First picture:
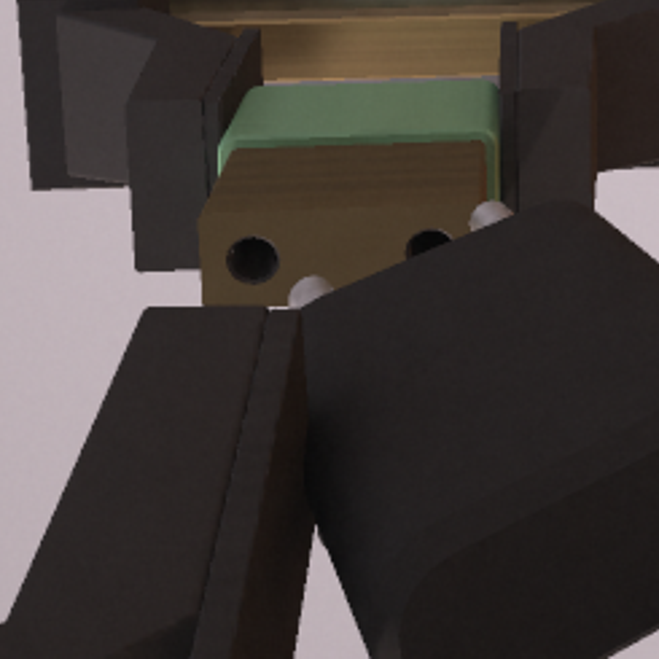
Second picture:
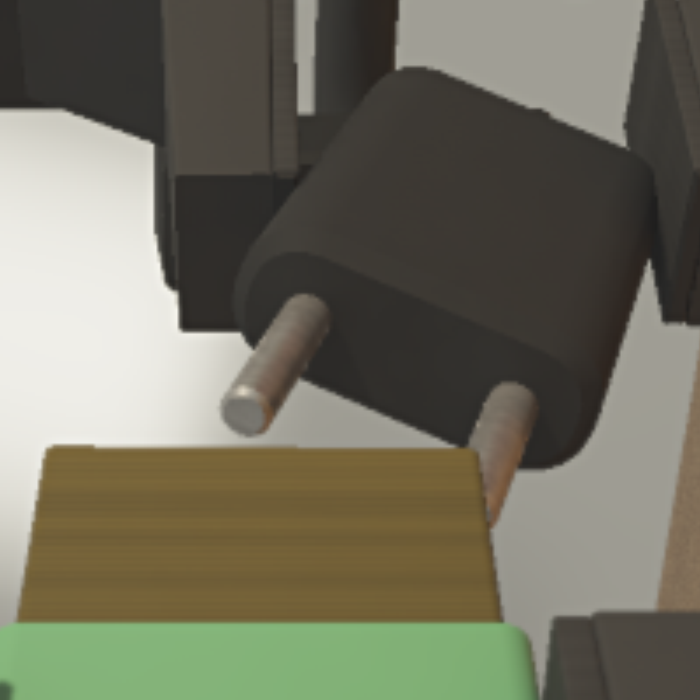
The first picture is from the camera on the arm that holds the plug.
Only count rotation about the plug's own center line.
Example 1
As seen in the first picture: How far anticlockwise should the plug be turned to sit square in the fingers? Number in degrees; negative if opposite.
-17

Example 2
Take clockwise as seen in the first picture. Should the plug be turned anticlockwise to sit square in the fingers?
no
